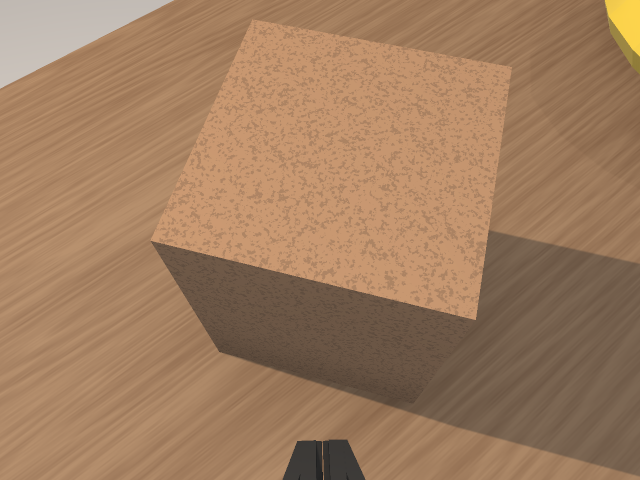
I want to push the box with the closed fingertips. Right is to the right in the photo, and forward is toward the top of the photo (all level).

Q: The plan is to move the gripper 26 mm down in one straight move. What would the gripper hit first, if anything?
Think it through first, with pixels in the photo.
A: Path of the gripper's tip: (322, 451) to (322, 462)
Height above the table: 62 mm to 36 mm
Nothing is in the way.
Answer: Nothing
